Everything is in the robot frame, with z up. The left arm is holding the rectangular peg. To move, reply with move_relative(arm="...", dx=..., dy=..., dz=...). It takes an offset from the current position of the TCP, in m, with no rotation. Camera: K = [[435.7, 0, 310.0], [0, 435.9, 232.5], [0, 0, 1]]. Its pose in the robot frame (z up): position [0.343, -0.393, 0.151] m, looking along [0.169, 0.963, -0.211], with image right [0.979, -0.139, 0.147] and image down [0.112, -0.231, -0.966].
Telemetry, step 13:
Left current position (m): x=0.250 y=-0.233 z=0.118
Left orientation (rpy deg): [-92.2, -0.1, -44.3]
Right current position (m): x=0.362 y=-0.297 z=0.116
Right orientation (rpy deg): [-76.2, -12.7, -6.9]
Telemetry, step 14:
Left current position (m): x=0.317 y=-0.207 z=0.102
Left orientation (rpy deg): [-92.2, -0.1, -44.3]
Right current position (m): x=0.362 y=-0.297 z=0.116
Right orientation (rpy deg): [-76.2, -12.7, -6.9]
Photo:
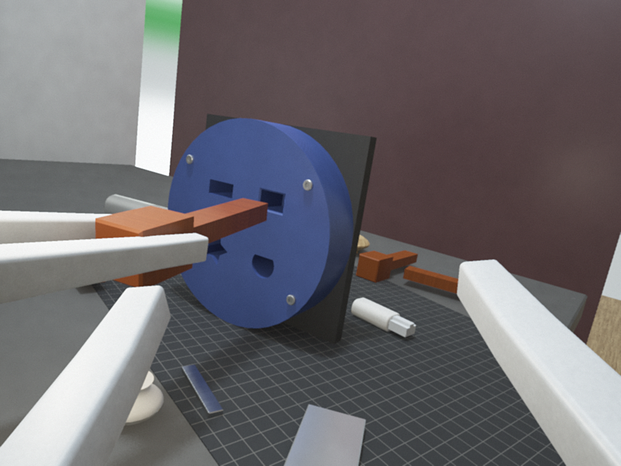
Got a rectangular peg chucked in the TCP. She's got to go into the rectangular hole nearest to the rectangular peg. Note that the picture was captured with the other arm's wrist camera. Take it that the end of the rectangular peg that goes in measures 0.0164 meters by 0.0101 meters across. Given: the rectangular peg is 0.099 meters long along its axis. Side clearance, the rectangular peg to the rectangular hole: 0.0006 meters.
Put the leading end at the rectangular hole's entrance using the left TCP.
move_relative(arm="left", dx=0.009, dy=0.011, dz=0.004)
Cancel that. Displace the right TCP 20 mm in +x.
move_relative(arm="right", dx=0.020, dy=0.000, dz=0.000)
